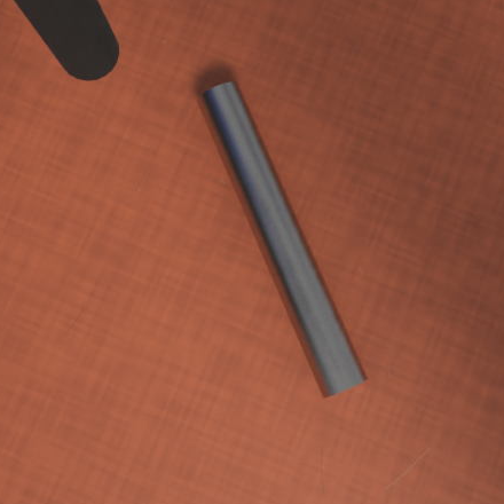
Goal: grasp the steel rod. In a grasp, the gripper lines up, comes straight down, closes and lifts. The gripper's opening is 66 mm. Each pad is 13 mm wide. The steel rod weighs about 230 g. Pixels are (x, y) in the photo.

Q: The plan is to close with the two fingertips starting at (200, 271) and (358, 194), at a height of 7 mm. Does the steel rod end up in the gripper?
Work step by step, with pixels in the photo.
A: Way in: clear.
The fingers overlap it by 11 mm from their tips.
Width at the pads: 16 mm
Once gripped, the pads press on it head-on.
Weight: about 230 g
Center of mass: (279, 235), 1 mm horizontally from the middle of where it's gripped
The pads can hold that.
Answer: Yes.
